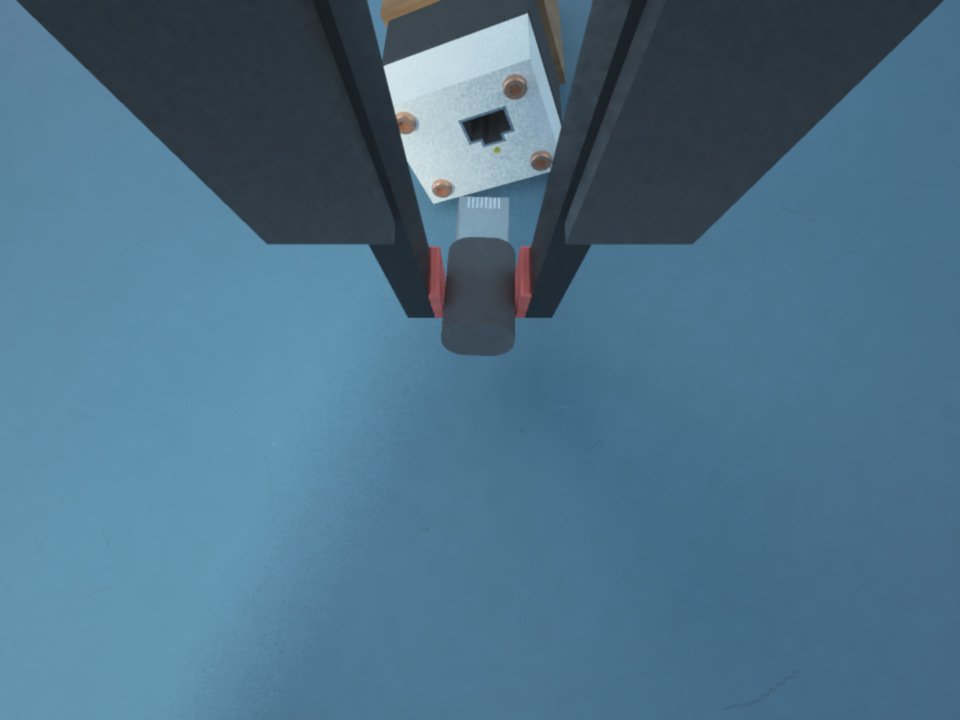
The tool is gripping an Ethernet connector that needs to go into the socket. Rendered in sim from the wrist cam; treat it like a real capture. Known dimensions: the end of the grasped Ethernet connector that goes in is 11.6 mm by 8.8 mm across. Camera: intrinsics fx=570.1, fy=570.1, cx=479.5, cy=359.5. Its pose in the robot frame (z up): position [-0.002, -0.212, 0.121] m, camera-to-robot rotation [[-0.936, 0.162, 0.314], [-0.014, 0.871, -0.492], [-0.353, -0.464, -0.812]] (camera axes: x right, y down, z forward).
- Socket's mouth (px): (486, 125)
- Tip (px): (484, 207)
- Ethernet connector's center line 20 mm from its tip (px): (481, 271)
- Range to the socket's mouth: 16.7 cm
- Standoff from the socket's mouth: 33.4 mm
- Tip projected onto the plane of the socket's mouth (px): (485, 114)
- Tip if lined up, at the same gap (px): (485, 217)
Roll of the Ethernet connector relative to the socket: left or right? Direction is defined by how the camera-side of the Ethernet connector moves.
Right
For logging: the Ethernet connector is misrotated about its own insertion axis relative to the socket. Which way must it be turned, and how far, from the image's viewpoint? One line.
counterclockwise 21 degrees
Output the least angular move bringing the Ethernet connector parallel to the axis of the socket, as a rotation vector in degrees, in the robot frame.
[-3, 0, 0]
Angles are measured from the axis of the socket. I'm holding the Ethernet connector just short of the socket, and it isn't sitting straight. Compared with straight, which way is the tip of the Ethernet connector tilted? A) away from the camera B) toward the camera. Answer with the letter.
A
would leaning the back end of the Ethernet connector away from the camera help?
yes
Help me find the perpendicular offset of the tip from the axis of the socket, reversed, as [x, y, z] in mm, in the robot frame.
[0.9, 0.0, -3.5]
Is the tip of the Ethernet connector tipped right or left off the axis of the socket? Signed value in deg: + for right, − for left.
1
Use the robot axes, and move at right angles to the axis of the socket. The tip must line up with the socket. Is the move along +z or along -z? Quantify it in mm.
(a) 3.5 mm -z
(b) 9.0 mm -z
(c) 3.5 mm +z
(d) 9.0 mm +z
a
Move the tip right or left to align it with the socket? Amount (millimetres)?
Right, 0.4 mm
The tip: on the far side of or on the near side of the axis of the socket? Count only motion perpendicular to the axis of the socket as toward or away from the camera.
Near side
